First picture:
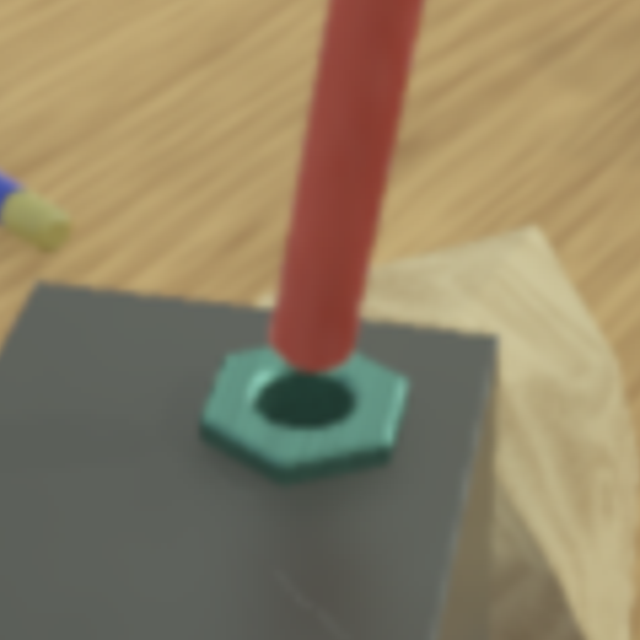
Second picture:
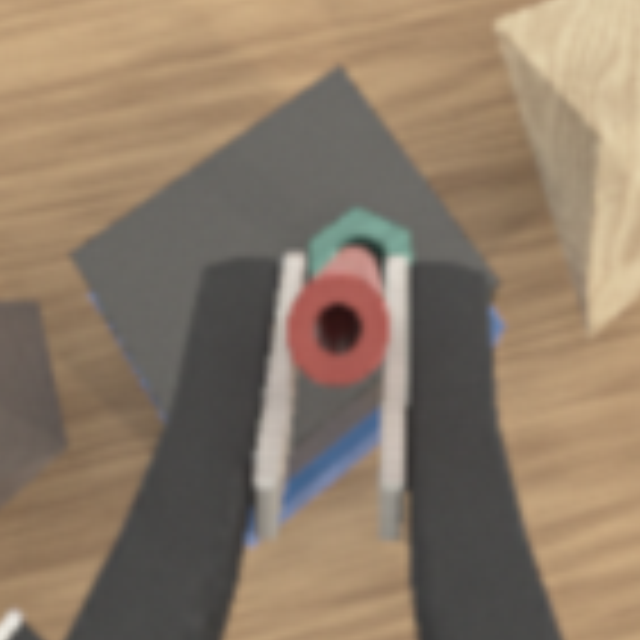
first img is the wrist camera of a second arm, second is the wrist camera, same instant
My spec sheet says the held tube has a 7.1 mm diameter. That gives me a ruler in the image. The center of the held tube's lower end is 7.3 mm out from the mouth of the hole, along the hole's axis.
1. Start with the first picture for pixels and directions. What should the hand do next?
Tilt the held tube's tail end 8.2° to the left and 8.3° further from the camera, pivoting on its tip. Shift the held tube 0.6 mm to the left and 2.4 mm further from the camera. Then slide it straight in.
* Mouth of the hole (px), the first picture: (304, 395)
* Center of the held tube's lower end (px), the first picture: (311, 340)
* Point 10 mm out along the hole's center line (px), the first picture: (303, 296)
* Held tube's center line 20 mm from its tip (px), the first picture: (347, 149)
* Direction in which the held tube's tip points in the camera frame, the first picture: [-0.10, 0.82, 0.57]
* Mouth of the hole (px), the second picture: (361, 266)
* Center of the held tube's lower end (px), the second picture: (352, 272)
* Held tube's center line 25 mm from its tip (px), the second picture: (351, 278)
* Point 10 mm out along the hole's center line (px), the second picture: (360, 253)
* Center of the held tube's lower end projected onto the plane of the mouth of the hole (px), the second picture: (353, 281)
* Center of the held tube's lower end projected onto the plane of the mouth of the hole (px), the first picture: (312, 413)
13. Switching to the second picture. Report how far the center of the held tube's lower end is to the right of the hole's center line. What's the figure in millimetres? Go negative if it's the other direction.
-1.2
